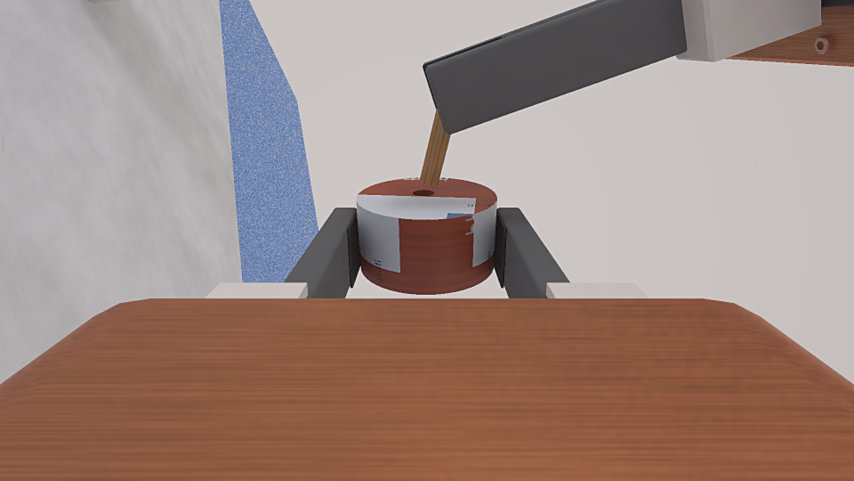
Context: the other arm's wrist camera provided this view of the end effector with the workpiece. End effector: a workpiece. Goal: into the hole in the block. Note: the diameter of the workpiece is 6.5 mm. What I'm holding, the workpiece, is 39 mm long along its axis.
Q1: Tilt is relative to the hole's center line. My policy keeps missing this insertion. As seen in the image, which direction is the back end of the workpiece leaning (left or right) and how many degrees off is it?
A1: Right, 14 degrees

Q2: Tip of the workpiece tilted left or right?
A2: Left

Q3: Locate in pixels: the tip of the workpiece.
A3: [428, 181]

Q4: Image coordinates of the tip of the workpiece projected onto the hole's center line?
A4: [423, 180]

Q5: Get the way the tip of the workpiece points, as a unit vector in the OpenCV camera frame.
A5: [-0.23, 0.87, 0.44]

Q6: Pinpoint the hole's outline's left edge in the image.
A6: [412, 193]

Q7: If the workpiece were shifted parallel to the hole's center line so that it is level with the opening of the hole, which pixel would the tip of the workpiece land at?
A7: [429, 194]

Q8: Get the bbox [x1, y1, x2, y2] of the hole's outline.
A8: [412, 189, 434, 196]

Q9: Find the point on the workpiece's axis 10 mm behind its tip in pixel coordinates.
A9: [435, 154]

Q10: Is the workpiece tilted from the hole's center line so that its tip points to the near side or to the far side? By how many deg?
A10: 5° to the far side

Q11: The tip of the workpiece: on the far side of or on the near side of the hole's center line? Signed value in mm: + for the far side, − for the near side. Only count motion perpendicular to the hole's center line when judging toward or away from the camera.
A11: -1.4
